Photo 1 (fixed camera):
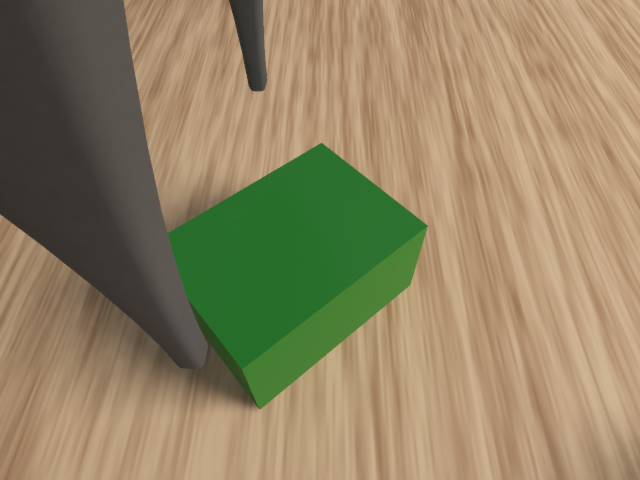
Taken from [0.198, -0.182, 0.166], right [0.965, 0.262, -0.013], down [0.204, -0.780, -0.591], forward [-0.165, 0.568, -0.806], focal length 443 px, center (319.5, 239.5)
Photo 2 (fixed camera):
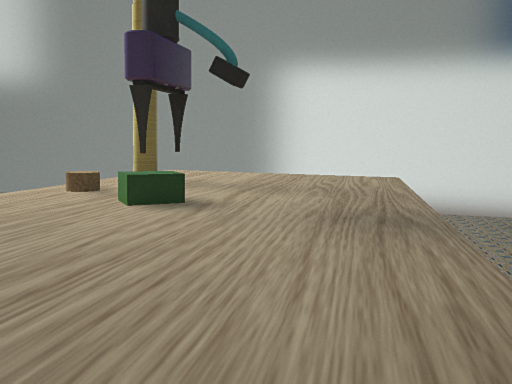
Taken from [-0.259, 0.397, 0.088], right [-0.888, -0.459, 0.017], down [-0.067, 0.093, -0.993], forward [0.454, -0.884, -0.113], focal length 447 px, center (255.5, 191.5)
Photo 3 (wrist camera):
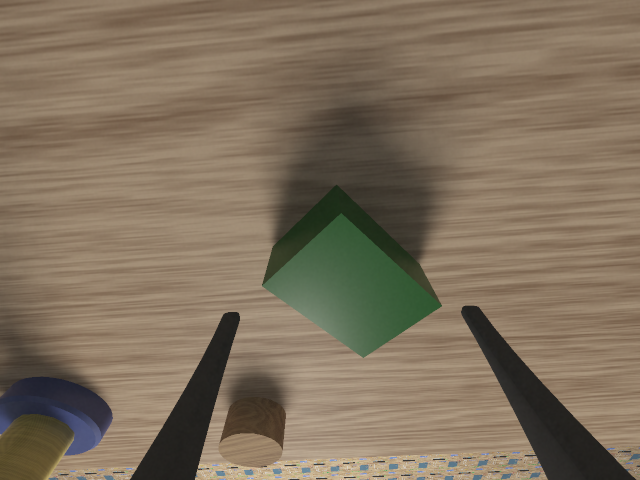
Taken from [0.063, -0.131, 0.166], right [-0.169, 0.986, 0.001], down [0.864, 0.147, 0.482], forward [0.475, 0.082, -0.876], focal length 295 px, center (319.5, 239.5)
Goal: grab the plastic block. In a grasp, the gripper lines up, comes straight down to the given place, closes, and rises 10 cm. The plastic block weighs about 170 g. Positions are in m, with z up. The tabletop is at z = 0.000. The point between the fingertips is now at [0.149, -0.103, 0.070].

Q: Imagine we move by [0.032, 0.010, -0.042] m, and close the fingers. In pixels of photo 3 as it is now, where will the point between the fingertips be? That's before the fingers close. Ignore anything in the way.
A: [349, 305]

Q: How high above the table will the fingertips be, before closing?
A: 0.028 m

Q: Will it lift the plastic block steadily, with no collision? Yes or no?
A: No
